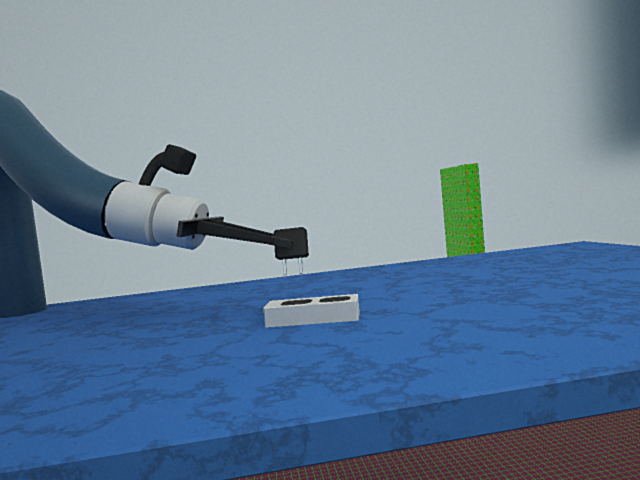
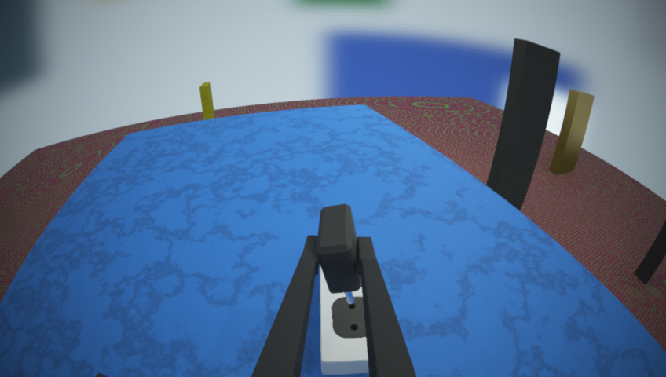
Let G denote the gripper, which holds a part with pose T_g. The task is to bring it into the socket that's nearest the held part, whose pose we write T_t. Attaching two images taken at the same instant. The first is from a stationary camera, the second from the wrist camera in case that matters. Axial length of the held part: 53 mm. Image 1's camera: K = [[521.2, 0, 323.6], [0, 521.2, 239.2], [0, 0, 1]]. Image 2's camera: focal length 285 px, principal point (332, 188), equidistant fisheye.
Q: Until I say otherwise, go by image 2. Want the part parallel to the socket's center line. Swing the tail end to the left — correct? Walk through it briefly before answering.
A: Leading end at (350, 289)
50 mm back along its center line: (334, 228)
If it were straight, that would be at (355, 226)
The difference has a component of 20.1 px to the left
At about 1.96 px/mm, that's 20.1 / 1.96 = 10.3 mm
Its tail end leans asin(10.3 / 50) = 12° that way, so its leading end points to the right
Answer: no
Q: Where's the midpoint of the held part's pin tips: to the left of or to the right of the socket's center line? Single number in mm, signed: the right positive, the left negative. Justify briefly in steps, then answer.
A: Leading end at (350, 289), socket at (353, 316)
Gap along the axis ≈ 32.1 mm
Pushed straight in, it lands at (348, 317)
Its miss has a component of 4.5 px to the left
Scale that way ≈ 1.43 px/mm
Offset = 4.5 / 1.43 = 3.1 mm
Answer: -3.1
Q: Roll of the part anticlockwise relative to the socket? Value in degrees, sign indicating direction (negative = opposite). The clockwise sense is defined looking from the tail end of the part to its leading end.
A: -4
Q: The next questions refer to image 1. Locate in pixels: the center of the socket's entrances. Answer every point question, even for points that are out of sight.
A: (296, 302)
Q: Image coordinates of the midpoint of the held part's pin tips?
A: (293, 274)
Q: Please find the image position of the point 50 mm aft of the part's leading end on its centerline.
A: (290, 231)
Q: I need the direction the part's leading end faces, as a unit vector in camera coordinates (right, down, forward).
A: [0.08, 0.99, -0.14]
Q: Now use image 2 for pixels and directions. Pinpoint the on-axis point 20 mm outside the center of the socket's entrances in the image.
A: (354, 299)
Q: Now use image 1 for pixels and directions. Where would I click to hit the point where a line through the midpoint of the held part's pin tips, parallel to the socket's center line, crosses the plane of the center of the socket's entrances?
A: (296, 301)
